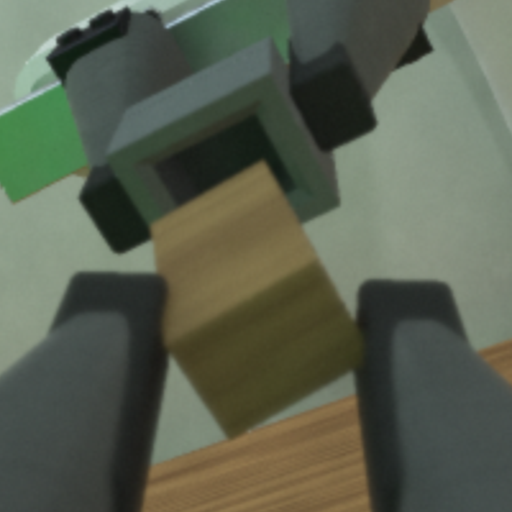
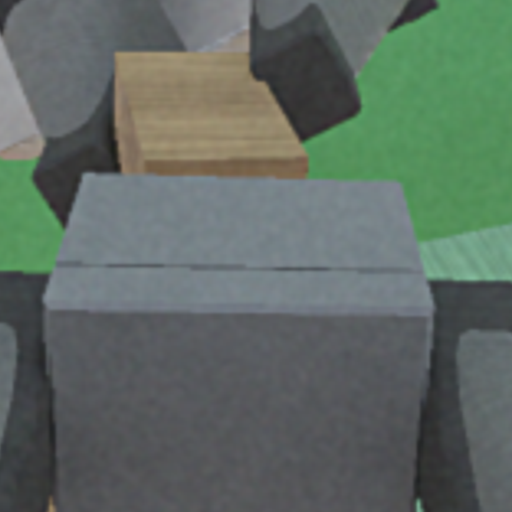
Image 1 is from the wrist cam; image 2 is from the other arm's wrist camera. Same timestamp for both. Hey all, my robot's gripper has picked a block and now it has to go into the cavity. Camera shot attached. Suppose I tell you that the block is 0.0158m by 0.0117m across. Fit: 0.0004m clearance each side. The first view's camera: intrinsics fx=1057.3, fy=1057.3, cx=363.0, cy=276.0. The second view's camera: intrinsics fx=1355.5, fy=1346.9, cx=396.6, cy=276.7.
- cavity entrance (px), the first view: (224, 181)
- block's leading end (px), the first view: (231, 231)
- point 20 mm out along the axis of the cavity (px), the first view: (217, 236)
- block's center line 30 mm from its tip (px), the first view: (262, 323)
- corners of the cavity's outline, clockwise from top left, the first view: (150, 170), (255, 117), (297, 192), (195, 243)
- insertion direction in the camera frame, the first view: [-0.07, -0.42, 0.90]
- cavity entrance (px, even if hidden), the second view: (242, 295)
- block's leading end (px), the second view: (226, 214)
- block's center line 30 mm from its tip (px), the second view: (188, 116)
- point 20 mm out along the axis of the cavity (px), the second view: (243, 207)
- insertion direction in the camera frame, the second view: [0.09, 0.42, -0.90]
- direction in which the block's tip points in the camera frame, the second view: [0.26, 0.42, -0.87]
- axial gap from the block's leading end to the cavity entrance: 19.3 mm
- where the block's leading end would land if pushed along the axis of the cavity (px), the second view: (222, 300)
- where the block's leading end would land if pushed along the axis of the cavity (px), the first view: (236, 179)

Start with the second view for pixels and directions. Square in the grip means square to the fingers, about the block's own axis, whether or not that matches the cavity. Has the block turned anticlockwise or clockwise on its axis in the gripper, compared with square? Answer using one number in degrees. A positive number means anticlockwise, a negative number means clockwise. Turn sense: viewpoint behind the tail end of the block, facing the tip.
31

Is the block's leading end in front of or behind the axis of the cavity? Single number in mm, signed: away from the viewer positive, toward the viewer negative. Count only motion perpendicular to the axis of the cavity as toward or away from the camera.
0.5
